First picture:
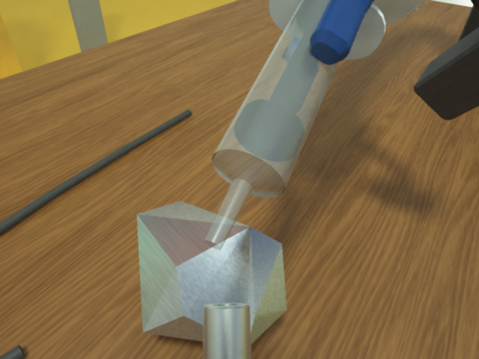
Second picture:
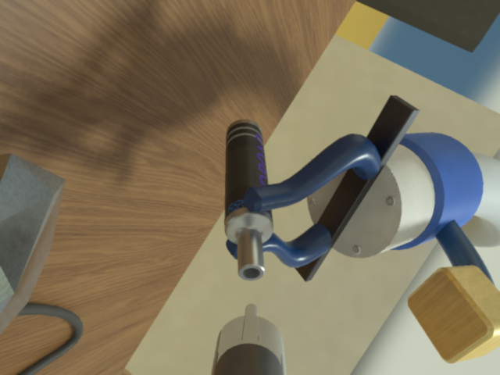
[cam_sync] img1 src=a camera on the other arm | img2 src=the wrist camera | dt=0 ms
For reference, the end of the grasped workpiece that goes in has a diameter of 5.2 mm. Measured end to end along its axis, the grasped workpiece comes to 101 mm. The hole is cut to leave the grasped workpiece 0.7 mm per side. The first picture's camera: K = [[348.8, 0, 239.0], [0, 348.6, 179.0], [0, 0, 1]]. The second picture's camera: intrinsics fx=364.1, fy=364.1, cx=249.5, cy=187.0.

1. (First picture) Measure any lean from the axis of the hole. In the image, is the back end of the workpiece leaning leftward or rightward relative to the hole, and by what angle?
Rightward, 26°
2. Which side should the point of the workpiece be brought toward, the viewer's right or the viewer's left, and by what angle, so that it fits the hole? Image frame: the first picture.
The viewer's right, 26°
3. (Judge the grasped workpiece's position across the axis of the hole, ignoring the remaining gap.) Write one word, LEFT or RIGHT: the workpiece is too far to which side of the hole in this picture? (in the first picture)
LEFT
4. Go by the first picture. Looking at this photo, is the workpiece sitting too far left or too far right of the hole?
It's sitting too far left.
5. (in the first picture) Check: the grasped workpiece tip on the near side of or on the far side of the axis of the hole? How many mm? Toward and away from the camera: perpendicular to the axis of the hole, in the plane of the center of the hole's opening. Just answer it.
0 mm
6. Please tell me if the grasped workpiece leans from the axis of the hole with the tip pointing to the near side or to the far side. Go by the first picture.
near side
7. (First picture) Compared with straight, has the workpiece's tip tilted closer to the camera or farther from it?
Closer to the camera.
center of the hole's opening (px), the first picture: [226, 304]
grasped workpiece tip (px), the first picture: [212, 245]
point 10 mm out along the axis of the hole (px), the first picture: [226, 257]
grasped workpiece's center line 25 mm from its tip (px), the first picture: [255, 158]
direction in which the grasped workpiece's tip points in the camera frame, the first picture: [-0.40, 0.80, -0.44]
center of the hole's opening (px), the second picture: [251, 273]
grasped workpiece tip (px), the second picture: [251, 308]
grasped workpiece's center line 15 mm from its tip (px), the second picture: [250, 335]
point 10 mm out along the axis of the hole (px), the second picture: [252, 297]
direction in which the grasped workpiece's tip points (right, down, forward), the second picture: [0.03, -0.22, 0.98]
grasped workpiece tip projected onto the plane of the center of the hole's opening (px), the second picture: [249, 278]
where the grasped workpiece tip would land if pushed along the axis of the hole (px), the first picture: [212, 305]
